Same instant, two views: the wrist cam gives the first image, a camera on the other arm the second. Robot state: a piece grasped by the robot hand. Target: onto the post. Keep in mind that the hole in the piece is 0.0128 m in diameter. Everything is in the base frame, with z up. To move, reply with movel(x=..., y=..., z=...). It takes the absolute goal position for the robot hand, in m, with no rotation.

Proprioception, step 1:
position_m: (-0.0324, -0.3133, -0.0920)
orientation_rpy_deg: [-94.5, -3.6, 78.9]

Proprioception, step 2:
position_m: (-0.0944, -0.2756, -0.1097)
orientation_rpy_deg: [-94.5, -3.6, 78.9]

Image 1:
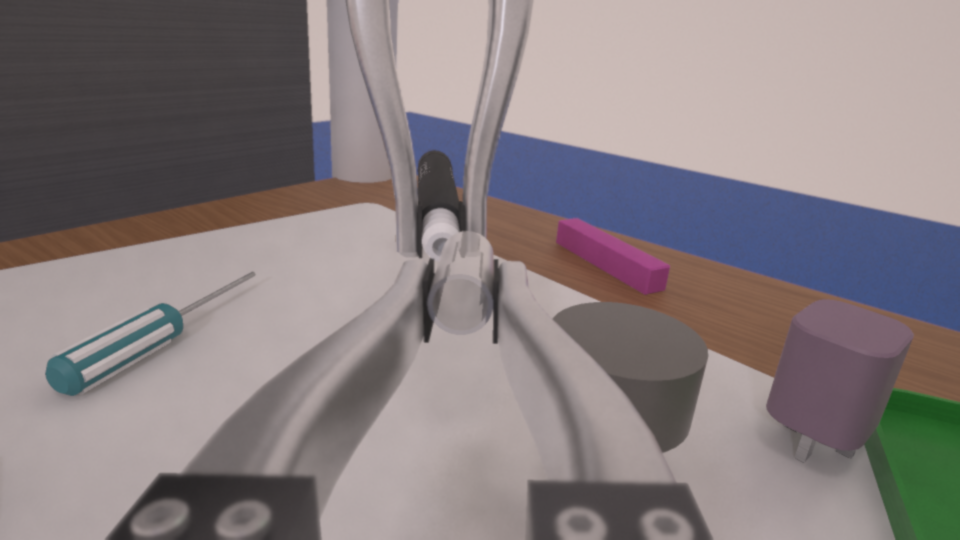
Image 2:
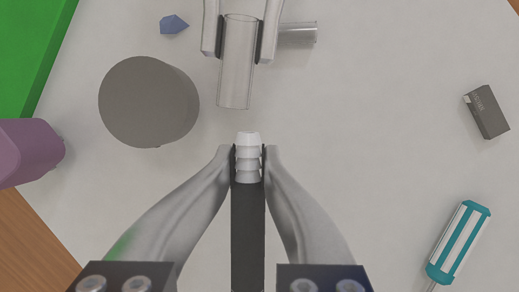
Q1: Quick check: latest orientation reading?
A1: [-94.5, -3.6, 78.9]
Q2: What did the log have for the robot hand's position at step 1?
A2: (-0.0324, -0.3133, -0.0920)
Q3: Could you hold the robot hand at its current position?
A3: movel(x=-0.0944, y=-0.2756, z=-0.1097)
